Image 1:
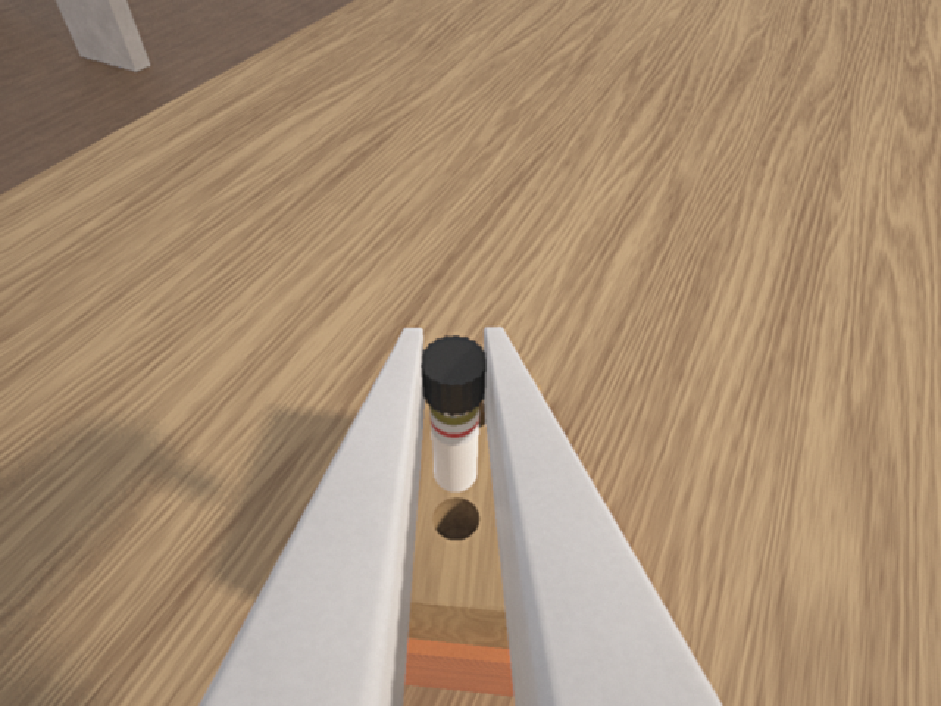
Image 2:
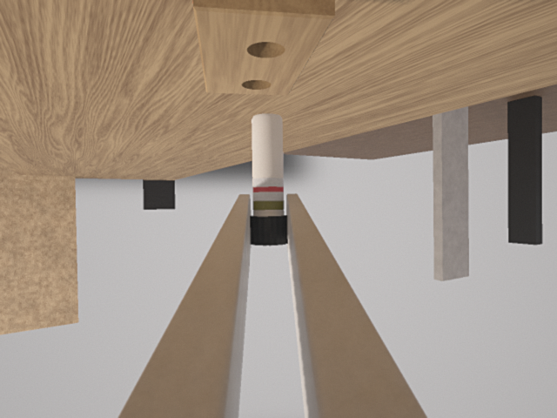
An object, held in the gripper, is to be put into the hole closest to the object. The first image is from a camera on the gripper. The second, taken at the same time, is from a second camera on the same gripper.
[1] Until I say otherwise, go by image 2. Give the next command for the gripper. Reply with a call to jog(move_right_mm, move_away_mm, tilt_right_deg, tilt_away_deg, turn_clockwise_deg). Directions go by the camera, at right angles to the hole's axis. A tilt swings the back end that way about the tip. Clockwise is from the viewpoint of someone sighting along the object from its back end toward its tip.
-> jog(0.0, -0.2, 0, 0, 0)
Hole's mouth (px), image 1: (456,518)
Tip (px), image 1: (455,475)
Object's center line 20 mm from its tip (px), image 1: (454,425)
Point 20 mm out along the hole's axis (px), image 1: (455,478)
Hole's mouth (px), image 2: (266,50)
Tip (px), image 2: (267,117)
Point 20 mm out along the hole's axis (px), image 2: (267,113)
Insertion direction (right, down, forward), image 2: [-0.01, -1.00, -0.02]
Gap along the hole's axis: 21.2 mm
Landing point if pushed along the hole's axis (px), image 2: (266,50)
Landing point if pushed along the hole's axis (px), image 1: (456,517)

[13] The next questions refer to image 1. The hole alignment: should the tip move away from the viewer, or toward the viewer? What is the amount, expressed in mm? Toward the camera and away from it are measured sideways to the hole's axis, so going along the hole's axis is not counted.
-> 0.2 mm toward
